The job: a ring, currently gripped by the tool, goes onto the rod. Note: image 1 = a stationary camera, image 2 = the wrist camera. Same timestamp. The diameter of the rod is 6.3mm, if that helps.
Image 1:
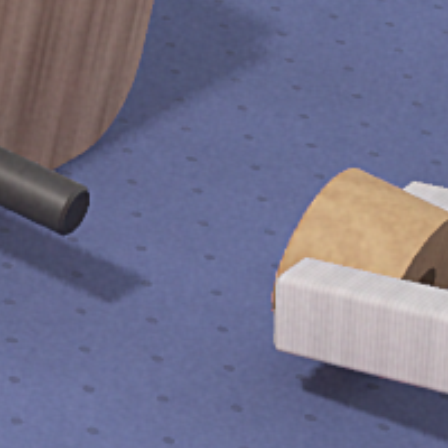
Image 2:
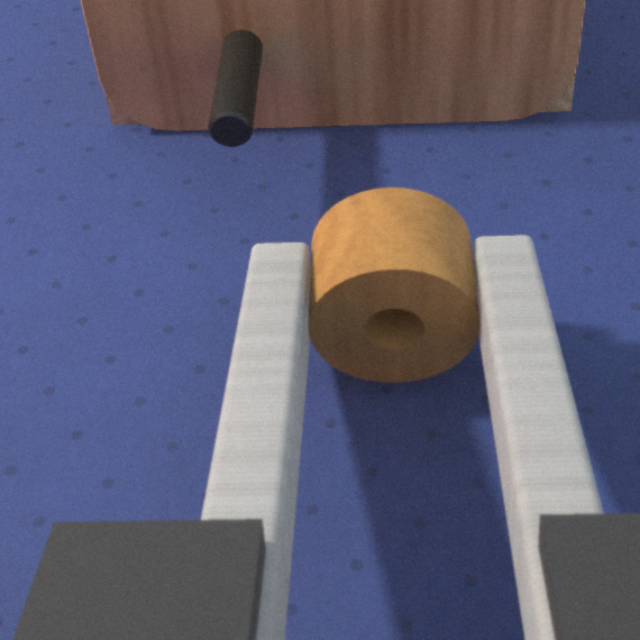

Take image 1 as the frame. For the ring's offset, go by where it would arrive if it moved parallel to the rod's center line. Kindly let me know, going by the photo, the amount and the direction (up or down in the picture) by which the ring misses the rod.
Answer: Up, 8 mm

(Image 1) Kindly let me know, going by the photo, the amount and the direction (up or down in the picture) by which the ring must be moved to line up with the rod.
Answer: Down, 8 mm

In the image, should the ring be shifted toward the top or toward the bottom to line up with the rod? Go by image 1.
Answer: Toward the bottom

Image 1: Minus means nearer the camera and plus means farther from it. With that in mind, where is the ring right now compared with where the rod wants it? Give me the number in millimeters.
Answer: +21 mm

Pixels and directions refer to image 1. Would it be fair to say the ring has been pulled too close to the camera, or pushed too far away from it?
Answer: pushed

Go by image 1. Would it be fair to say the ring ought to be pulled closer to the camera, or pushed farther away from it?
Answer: pulled
